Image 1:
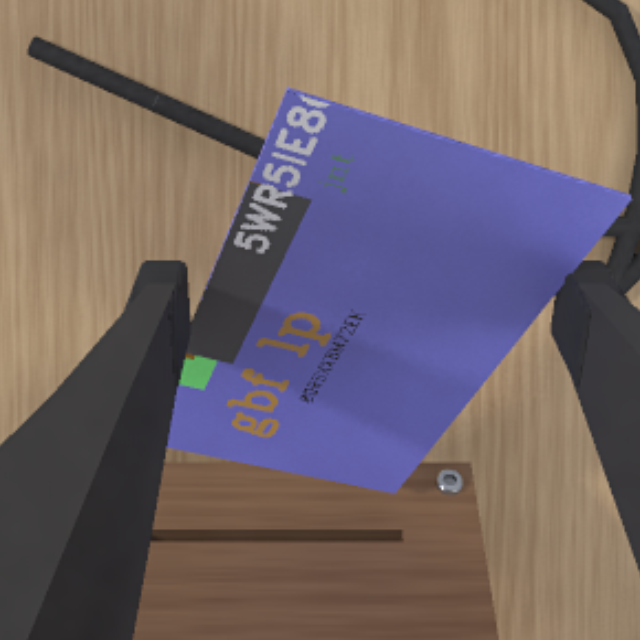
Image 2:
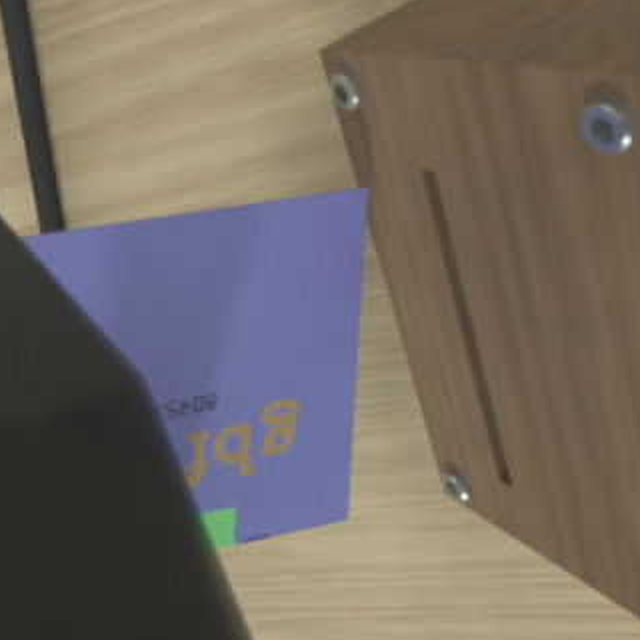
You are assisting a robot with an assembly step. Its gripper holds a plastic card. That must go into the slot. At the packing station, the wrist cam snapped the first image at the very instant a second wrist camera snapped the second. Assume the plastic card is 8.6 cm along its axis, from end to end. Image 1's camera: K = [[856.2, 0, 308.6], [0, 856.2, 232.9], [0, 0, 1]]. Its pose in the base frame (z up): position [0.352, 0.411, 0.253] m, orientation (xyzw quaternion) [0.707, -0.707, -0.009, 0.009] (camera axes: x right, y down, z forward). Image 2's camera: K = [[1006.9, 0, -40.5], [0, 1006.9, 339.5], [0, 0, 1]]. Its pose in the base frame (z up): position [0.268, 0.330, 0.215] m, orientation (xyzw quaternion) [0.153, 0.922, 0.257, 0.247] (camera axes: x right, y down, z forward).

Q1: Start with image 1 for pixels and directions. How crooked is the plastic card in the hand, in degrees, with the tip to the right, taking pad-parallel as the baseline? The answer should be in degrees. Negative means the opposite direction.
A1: -20

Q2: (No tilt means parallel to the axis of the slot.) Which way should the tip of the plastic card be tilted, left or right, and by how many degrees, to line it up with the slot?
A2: Right, 20 degrees

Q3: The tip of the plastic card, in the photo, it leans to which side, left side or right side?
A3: left

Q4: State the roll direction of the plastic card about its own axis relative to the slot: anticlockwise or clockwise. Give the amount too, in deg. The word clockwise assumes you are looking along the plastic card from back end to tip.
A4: 0 degrees

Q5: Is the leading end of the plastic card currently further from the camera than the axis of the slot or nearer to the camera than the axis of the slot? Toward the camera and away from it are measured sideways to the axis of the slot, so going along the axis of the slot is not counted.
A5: Further

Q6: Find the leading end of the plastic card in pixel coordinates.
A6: (273, 467)

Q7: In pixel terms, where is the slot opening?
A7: (269, 535)

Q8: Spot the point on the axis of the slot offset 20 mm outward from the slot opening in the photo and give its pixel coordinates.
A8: (265, 483)

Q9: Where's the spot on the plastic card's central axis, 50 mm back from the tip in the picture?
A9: (368, 309)

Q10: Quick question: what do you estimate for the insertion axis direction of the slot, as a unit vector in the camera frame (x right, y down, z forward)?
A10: [0.00, 0.74, 0.68]

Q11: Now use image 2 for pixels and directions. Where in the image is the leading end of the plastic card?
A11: (356, 363)

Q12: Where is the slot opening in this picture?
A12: (469, 339)

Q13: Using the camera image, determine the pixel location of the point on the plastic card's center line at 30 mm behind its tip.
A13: (174, 396)

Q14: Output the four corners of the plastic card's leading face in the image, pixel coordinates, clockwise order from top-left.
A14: (364, 196), (368, 197), (349, 512), (345, 509)

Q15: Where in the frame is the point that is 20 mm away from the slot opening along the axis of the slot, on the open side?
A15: (355, 404)

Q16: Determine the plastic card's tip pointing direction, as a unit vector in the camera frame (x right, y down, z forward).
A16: [0.96, -0.16, 0.21]

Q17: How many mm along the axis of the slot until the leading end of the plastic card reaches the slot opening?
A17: 14 mm

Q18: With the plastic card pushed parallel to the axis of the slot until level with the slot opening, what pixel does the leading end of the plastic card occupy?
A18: (433, 318)

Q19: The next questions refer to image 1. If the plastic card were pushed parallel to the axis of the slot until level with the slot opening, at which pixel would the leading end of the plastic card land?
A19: (275, 503)
